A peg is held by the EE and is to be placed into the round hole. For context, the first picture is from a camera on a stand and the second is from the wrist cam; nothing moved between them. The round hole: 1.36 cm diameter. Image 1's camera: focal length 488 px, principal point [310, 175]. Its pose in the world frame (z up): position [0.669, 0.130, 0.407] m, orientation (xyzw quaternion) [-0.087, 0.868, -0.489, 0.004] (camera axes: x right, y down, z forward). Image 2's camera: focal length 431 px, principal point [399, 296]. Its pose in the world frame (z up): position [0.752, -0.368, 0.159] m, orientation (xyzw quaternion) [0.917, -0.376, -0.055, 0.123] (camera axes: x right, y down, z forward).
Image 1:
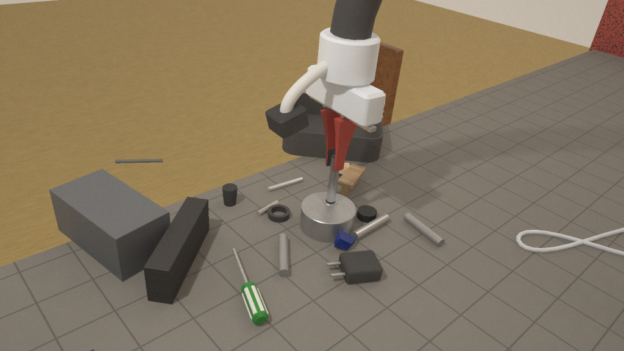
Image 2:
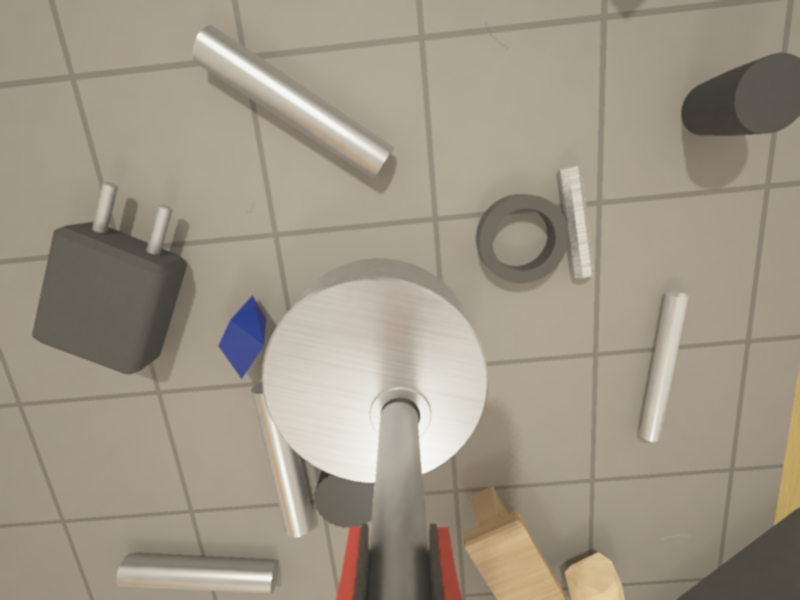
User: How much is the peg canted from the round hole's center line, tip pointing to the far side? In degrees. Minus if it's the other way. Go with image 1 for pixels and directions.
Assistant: -1
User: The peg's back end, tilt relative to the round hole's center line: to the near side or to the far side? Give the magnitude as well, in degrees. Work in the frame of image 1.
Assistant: Far side, 1°
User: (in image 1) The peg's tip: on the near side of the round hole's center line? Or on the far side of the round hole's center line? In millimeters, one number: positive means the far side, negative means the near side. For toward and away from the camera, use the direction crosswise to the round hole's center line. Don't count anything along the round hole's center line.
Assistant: -0.4
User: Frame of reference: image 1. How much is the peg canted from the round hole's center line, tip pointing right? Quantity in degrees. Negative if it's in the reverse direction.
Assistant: 0
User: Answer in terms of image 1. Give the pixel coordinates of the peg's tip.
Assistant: [330, 199]
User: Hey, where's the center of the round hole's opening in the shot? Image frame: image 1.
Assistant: [330, 200]
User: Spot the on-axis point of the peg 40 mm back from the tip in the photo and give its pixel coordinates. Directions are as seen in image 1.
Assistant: [334, 174]
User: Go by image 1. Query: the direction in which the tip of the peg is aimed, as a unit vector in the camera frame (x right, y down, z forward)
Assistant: [-0.08, 0.86, 0.51]
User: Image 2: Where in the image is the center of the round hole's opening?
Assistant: [400, 416]
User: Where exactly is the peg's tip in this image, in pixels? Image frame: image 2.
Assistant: [398, 419]
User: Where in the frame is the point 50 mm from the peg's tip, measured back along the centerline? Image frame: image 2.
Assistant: [398, 549]
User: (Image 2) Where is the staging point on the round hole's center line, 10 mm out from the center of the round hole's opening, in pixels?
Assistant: [400, 433]
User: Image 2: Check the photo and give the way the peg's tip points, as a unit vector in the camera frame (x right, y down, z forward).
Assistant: [0.00, -0.28, 0.96]
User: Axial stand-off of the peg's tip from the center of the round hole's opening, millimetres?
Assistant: 2.2 mm
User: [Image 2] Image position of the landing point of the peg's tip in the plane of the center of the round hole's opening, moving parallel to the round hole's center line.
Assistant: [399, 416]
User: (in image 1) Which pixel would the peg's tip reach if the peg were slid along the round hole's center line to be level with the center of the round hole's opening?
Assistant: [330, 201]
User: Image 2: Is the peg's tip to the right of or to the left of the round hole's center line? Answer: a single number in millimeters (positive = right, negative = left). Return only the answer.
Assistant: -0.5
